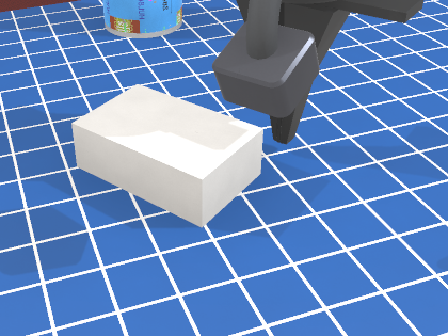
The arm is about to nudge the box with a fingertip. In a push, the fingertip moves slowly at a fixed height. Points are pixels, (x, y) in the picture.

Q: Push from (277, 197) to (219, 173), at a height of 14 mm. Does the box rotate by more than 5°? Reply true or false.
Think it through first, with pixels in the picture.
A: In the picture, it goes mostly left.
The center of mass is at (166, 148).
The push's line passes through the center of mass.
Pushing left, through the center of mass, slides it with almost no turn.
Answer: false
